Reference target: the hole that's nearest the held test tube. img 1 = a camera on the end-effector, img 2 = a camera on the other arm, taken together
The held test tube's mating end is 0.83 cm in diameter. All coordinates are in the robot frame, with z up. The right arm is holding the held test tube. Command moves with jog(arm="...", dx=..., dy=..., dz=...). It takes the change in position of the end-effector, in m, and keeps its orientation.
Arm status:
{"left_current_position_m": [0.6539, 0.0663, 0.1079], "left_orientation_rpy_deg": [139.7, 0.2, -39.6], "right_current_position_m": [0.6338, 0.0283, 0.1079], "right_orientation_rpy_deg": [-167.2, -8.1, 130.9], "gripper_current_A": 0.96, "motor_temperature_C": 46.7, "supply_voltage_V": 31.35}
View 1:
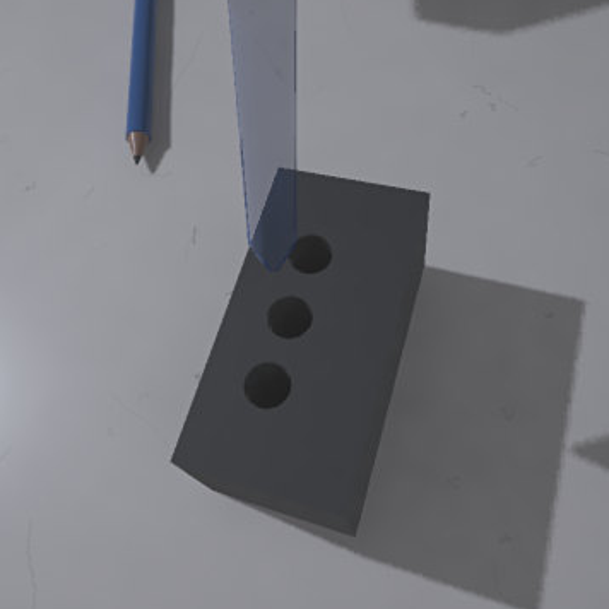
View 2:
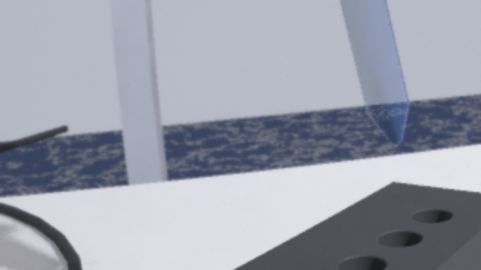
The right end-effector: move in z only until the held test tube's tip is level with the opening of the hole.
jog(arm="right", dx=0.0000, dy=0.0000, dz=-0.0206)
